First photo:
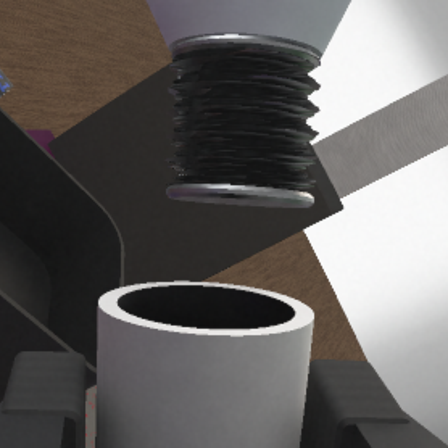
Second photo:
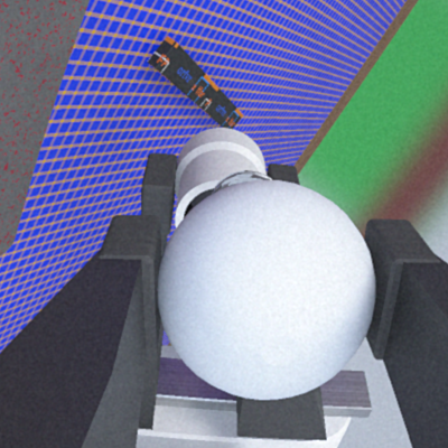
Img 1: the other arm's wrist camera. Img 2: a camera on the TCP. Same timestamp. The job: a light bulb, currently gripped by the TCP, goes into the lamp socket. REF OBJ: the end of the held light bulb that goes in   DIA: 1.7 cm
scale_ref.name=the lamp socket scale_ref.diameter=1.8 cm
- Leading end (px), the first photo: (239,202)
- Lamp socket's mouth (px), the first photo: (206,305)
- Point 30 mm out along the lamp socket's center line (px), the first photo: (218,3)
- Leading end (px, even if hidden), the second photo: (246,207)
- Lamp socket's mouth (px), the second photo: (221,221)
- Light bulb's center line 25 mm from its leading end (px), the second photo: (258,256)
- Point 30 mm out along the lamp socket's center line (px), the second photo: (222,300)
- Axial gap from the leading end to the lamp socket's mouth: 0.95 cm
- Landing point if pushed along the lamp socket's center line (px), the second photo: (244,187)
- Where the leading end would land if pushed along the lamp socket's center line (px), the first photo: (235,285)
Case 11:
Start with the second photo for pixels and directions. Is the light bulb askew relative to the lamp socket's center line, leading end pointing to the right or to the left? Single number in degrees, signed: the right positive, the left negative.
-2.5
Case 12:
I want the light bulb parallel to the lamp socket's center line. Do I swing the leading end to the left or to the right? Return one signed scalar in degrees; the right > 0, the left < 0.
2.5
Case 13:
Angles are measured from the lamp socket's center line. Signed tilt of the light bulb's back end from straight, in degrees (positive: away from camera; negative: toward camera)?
-8.7°
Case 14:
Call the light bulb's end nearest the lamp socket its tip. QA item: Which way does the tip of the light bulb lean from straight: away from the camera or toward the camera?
The tip leans 8.7° away from the camera.
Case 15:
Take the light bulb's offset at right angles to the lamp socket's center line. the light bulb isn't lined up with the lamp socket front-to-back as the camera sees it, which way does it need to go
back, away from the camera
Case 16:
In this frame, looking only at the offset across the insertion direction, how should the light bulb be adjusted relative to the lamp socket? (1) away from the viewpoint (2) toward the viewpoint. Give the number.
1
